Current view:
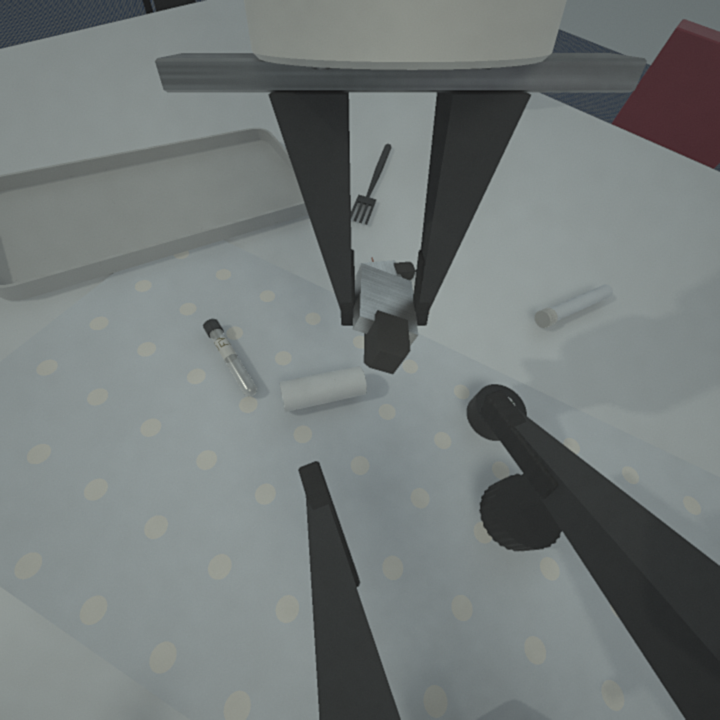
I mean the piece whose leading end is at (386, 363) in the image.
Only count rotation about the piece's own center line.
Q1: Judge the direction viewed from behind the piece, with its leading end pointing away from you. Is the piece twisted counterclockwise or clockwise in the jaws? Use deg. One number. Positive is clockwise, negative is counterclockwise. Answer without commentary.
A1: -22
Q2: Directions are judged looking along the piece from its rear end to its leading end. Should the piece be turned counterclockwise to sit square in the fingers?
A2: no
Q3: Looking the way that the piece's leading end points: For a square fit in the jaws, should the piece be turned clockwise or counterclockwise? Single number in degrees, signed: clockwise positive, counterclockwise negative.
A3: 22
